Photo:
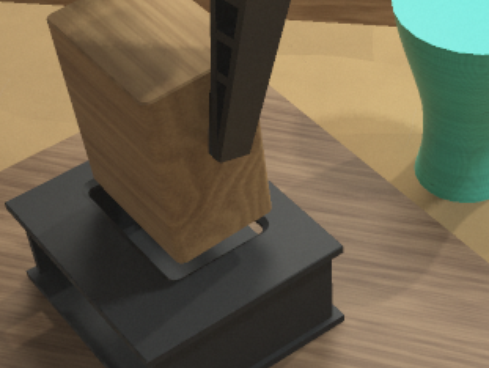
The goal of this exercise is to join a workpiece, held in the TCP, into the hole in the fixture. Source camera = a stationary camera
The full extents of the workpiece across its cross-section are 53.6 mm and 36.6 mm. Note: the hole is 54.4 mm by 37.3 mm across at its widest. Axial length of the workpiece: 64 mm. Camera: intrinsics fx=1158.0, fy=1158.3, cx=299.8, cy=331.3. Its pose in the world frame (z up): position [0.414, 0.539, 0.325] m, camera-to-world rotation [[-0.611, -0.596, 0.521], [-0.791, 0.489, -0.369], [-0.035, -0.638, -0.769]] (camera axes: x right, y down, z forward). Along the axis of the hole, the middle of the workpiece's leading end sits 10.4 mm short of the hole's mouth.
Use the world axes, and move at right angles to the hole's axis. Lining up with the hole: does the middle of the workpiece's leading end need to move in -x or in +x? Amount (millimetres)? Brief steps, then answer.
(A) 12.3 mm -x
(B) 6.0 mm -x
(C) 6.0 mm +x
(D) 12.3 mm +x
Move right ≈ -3.2 mm, along [-0.46, -0.89, 0.00]
Move away from the camera ≈ 5.1 mm, along [0.89, -0.46, 0.00]
x: -3.2 × -0.46 + 5.1 × 0.89 = 6.0 mm
=> C
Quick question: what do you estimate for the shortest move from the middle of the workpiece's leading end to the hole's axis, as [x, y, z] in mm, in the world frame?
[6.0, 0.5, 0.0]
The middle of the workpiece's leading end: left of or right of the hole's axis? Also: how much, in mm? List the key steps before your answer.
Leading end at (181, 192), hole at (173, 206)
Gap along the axis ≈ 10.4 mm
Pushed straight in, it lands at (184, 215)
Its miss has a component of 9.6 px right
Scale that way ≈ 3.01 px/mm
Offset = 9.6 / 3.01 = 3.2 mm
=> Right, 3.2 mm
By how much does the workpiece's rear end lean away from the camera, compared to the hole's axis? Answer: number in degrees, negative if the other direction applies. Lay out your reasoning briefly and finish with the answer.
Leading end at (181, 192)
50 mm back along its center line: (154, 70)
If it were straight, that would be at (161, 67)
The difference has a component of 1.7 px towards the camera
At about 2.12 px/mm, that's 1.7 / 2.12 = 0.8 mm
Its rear end leans asin(0.8 / 50) = 1° that way, so its leading end points away from the camera
=> -1
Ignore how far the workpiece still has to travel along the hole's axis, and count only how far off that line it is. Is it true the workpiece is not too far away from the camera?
Yes
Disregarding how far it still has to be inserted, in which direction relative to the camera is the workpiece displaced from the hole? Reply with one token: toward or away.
toward
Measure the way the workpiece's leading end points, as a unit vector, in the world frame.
[-0.01, -0.05, -1.00]
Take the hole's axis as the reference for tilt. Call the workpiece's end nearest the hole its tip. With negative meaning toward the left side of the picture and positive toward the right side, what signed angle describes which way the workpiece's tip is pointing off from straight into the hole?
+3°
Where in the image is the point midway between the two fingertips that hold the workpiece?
(169, 111)
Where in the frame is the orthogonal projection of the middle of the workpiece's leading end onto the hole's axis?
(169, 183)
